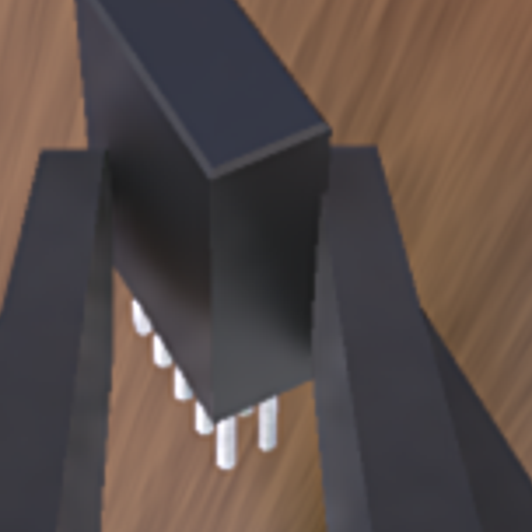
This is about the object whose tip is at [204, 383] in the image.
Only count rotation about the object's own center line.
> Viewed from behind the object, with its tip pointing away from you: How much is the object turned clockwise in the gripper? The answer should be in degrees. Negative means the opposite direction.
-27

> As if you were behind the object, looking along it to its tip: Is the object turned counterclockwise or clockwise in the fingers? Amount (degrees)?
counterclockwise, 27 degrees
